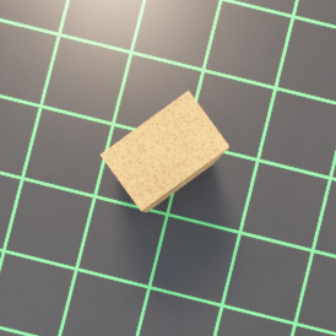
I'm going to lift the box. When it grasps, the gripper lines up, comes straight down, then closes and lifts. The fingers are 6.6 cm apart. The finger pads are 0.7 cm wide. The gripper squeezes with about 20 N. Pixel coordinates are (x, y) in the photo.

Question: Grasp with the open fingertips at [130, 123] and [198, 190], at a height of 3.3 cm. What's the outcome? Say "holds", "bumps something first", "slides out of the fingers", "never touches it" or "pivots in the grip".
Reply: holds
